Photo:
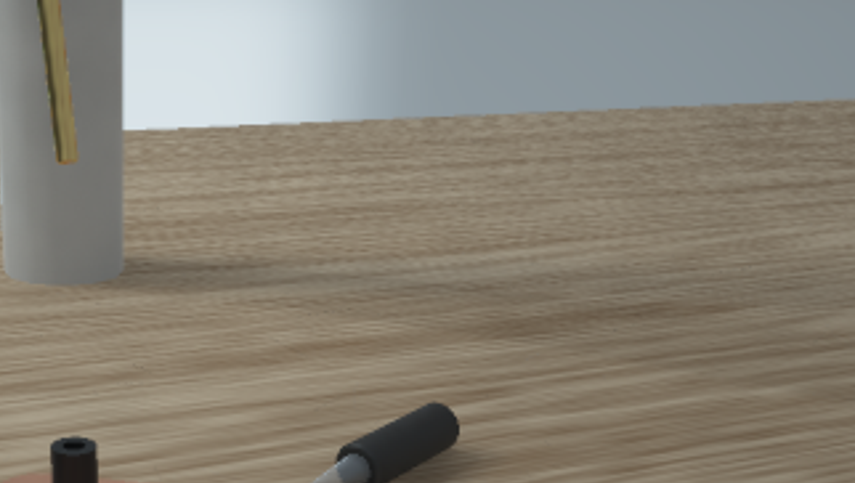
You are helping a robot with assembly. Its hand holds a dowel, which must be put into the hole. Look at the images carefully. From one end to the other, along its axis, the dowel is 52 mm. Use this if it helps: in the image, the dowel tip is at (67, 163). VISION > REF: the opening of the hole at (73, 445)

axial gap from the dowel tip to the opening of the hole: 59 mm
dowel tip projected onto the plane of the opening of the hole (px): (75, 444)
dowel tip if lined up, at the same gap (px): (66, 164)
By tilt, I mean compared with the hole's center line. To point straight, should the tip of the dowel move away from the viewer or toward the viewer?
away
